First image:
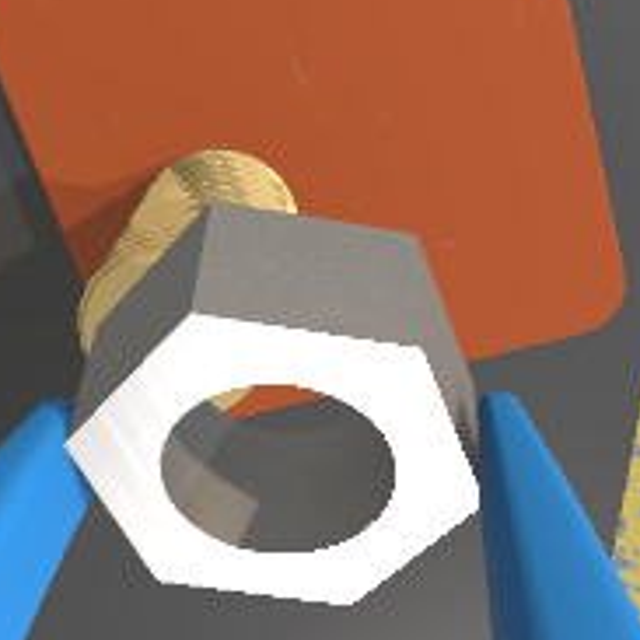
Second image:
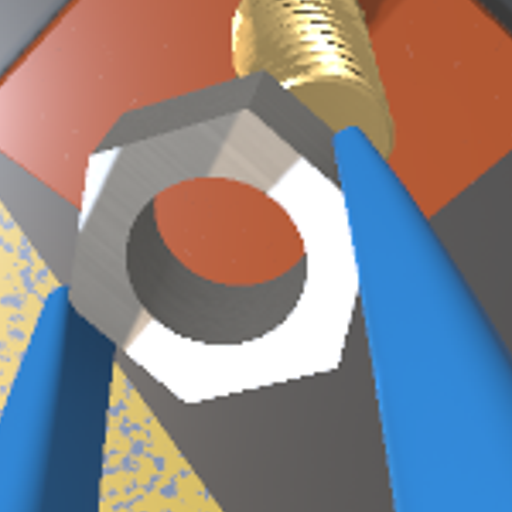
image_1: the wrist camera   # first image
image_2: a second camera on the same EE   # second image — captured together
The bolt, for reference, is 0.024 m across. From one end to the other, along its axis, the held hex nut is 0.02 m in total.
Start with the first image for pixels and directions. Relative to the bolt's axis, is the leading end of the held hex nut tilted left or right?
left
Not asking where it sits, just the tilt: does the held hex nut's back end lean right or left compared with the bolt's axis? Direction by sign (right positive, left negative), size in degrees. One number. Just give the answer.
+6.1
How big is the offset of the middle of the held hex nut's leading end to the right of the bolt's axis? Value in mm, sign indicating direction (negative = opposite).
+14
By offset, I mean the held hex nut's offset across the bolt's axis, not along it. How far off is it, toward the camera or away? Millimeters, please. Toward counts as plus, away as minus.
+5 mm
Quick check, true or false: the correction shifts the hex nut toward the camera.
False
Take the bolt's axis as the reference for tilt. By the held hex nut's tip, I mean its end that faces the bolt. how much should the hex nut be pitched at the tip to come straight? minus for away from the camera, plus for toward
-13.0°
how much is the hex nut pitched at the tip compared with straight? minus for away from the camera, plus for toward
+13.0°
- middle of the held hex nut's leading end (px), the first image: [289, 353]
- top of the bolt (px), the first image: [174, 337]
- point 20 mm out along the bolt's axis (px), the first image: [142, 411]
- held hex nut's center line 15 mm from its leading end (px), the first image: [281, 440]
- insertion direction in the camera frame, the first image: [0.01, -0.46, 0.89]
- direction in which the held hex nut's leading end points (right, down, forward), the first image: [-0.01, -0.66, 0.75]
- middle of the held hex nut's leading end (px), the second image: [235, 210]
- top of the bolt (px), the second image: [316, 146]
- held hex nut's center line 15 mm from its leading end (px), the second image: [221, 248]
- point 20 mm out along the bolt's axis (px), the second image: [326, 218]
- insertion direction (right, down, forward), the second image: [0.00, -0.56, 0.83]
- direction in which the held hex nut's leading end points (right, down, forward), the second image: [0.15, -0.38, 0.91]
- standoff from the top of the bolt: 5 mm
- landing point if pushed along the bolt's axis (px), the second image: [234, 191]
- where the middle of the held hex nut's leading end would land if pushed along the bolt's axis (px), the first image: [293, 335]
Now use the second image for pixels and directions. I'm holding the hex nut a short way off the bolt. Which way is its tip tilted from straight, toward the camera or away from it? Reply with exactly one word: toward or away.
away
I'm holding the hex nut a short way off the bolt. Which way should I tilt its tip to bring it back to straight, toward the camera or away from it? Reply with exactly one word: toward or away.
toward
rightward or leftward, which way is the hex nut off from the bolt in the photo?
leftward
